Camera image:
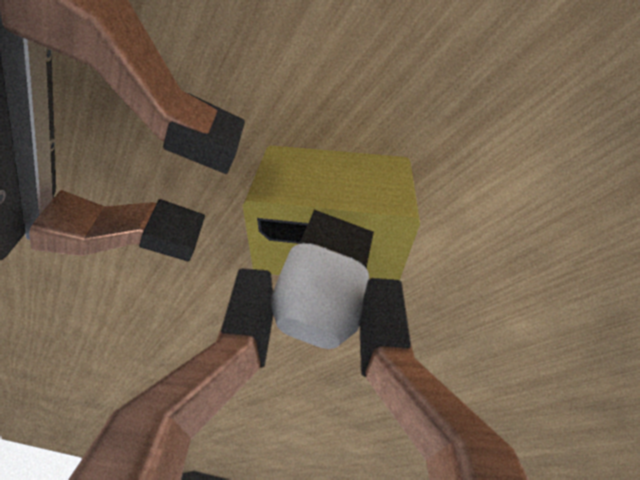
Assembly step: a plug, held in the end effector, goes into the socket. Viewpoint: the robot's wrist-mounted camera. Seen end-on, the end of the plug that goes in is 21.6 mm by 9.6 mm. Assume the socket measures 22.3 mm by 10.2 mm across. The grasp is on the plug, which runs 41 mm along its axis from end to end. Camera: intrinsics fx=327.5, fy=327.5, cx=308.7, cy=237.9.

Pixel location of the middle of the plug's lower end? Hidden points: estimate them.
(339, 228)
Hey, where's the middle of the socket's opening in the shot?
(288, 232)
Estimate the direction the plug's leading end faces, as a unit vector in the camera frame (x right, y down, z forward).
[0.27, -0.69, 0.67]
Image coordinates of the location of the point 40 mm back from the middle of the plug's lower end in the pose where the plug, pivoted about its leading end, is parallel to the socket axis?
(330, 334)
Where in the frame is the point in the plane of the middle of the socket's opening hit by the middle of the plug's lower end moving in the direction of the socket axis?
(341, 211)
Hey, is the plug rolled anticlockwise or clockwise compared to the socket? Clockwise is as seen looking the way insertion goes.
clockwise
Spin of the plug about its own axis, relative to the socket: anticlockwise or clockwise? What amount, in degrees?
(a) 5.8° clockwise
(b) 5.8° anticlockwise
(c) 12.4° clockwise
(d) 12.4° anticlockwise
c
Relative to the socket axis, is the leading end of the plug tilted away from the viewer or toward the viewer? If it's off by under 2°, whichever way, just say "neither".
neither
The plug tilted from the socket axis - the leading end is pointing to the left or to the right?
right
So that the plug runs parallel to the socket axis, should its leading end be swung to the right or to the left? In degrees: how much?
left, 8.3°
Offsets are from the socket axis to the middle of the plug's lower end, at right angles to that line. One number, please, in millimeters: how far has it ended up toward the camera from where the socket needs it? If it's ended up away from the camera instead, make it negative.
+16 mm
